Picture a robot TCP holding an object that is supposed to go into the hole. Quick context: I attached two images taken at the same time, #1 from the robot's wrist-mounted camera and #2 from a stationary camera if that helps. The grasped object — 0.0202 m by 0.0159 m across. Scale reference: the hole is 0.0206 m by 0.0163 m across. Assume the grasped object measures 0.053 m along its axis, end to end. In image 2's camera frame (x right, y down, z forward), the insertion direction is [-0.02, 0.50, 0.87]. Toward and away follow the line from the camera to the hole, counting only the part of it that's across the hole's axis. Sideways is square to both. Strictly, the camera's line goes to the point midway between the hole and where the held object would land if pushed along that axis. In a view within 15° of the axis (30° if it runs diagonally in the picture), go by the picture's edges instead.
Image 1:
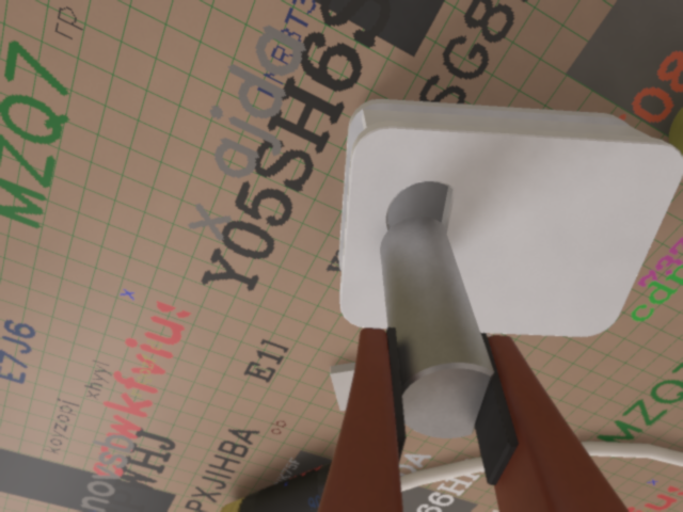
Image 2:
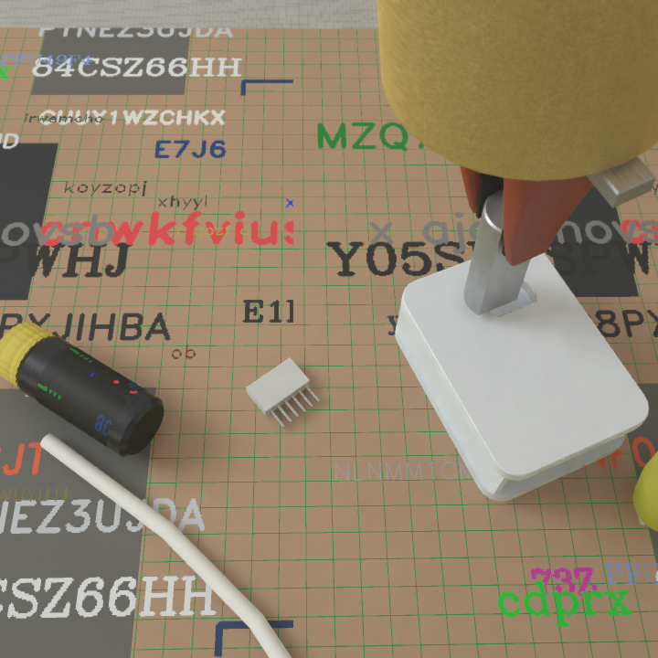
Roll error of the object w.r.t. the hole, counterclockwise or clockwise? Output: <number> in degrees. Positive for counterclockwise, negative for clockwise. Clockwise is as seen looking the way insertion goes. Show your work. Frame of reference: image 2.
Across its tip, its midline runs from [468, 305] to [511, 288]
Matched to the hole, that would run from [468, 305] to [511, 288]
So it's rolled about 0°
Final answer: 0

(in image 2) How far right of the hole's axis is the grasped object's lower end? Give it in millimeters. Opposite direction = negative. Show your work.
Tip at [489, 296], hole at [509, 296]
Gap along the axis ≈ 2.4 mm
Pushed straight in, it lands at [488, 300]
Its miss has a component of 17.5 px left
Scale that way ≈ 2.62 px/mm
Offset = 17.5 / 2.62 = 6.7 mm
Final answer: -6.7

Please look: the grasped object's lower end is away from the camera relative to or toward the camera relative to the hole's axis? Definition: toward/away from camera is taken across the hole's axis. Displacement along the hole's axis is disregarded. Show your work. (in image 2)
Image 2: tip at [489, 296], hole at [509, 296]
Image 1: tip at [416, 248], hole at [425, 217]
Let g be the gap along the axis, d the offset away from image 2's camera, and s the offset to the right in image 2
s ≈ -6.7 mm
In image 2 it looks -2.9 mm out along the axis: 0.57 g + 0.82 d + 0.02 s = -2.9
In image 1 it looks 6.9 mm out along the axis: 0.48 g - 0.85 d - 0.22 s = 6.9
Solving: g = 2.4 mm, d = -5.0 mm
Final answer: Toward
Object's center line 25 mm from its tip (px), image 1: [429, 306]
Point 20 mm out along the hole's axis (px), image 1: [440, 256]
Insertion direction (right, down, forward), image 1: [-0.02, -0.51, 0.86]
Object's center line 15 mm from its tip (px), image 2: [496, 275]
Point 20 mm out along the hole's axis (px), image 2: [521, 267]
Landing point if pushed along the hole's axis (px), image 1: [415, 243]

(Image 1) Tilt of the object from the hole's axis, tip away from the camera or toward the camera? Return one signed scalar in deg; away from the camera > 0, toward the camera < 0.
-1

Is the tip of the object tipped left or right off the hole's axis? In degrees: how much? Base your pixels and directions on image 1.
2° right

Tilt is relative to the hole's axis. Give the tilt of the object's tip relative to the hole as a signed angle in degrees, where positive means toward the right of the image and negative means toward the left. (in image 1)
+2°
